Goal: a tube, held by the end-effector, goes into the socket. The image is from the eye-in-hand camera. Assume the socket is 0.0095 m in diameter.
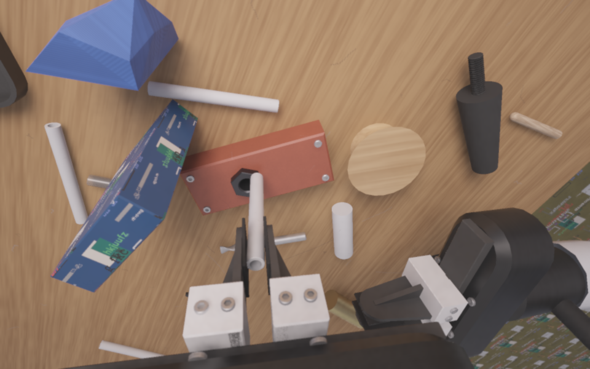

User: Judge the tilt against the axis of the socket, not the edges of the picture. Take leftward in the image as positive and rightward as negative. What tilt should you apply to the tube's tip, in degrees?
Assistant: 2°
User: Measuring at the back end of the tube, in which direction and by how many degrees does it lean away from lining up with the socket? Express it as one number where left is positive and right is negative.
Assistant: +2°
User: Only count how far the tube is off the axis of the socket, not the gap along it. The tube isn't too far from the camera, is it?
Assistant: No, it isn't.
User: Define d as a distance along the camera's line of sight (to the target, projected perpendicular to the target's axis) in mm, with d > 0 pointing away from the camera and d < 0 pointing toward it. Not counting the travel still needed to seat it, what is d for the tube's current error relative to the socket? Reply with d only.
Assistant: -5.7
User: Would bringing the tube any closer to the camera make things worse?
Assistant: Yes
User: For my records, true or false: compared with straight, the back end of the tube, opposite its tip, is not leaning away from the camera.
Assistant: True
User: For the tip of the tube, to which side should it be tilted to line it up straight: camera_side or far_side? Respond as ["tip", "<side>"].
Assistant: ["tip", "camera_side"]
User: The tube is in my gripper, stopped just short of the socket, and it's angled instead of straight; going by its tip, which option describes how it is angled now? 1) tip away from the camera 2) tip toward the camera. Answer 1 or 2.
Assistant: 1
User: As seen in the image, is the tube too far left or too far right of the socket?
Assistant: Too far right
